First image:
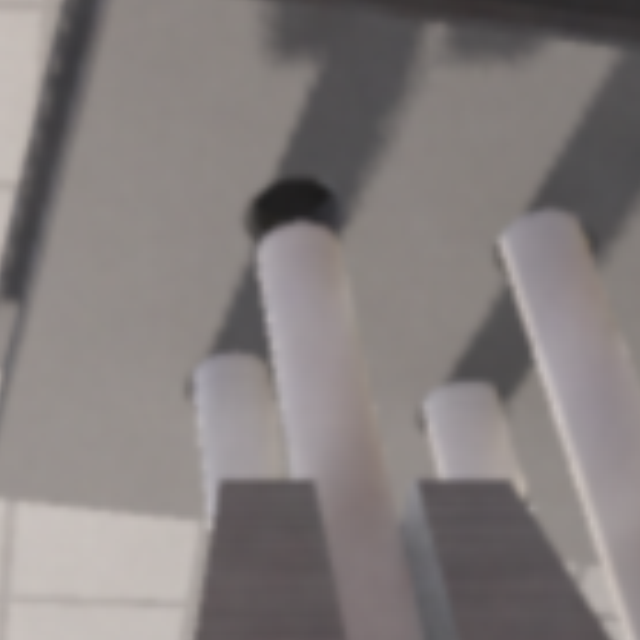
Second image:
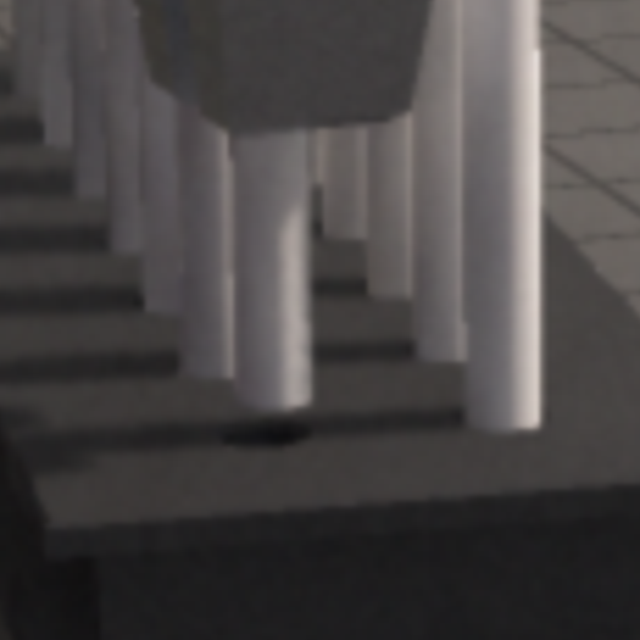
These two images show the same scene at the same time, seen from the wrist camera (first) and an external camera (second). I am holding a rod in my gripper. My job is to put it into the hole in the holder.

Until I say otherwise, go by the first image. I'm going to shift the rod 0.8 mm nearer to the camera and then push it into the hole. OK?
Yes. It's already straight, so go ahead.
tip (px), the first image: [299, 253]
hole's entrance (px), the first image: [295, 215]
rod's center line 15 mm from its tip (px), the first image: [339, 468]
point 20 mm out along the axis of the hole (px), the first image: [349, 504]
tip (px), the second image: [273, 397]
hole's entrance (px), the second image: [262, 433]
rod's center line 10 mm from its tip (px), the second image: [270, 246]
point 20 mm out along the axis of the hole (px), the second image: [255, 127]
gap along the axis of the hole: 2.3 mm
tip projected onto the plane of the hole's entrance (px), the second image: [274, 432]
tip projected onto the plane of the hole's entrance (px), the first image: [294, 225]
